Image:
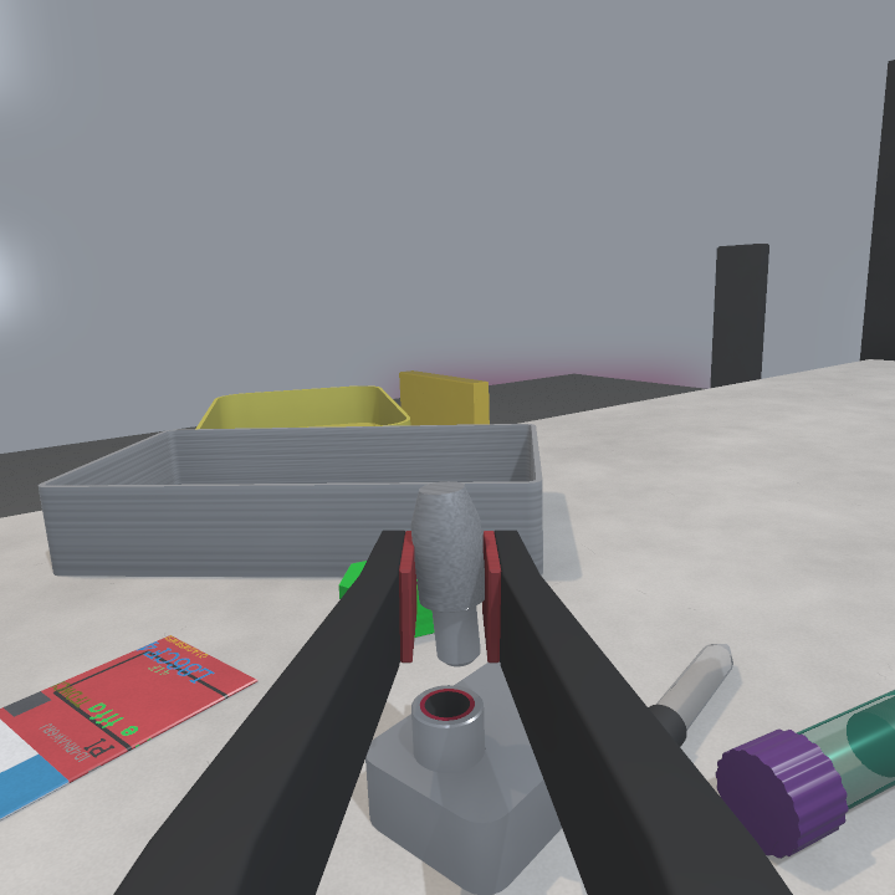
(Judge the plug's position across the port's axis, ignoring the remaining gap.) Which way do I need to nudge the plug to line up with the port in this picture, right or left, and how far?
Left, 2.9 mm
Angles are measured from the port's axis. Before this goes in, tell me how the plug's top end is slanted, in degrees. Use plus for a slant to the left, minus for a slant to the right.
+4°
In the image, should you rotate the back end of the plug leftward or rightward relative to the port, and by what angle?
Rightward, 4°
